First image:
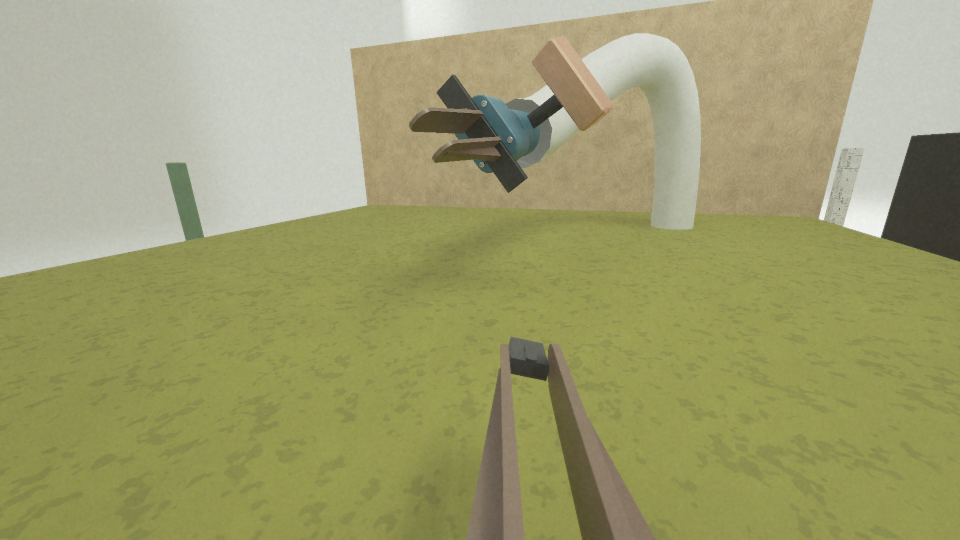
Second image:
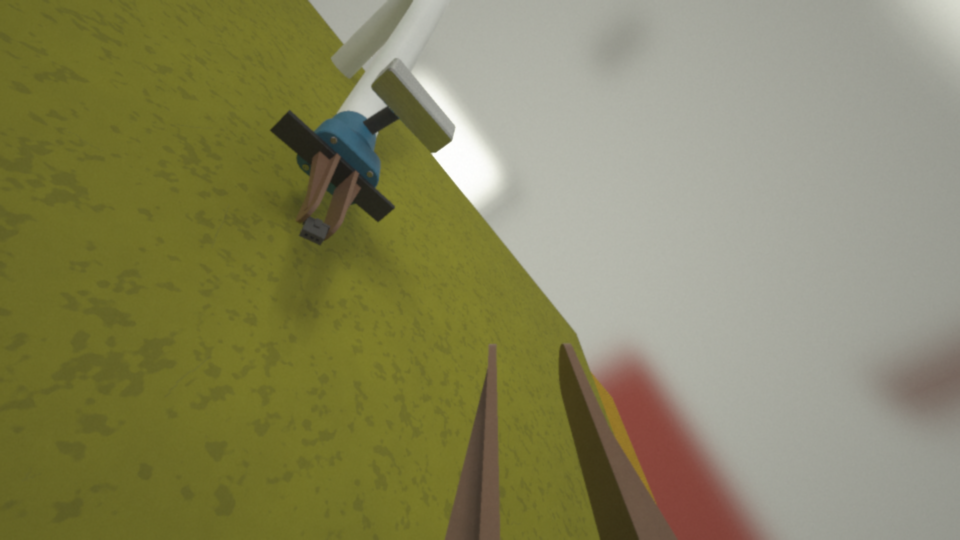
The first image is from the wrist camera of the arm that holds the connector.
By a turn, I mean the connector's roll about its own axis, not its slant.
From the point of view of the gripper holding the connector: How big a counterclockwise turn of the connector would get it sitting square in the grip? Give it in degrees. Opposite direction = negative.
13.8
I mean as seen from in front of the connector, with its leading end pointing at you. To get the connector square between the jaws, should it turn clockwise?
Yes
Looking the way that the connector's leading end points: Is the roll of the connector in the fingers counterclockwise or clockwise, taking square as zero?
Clockwise
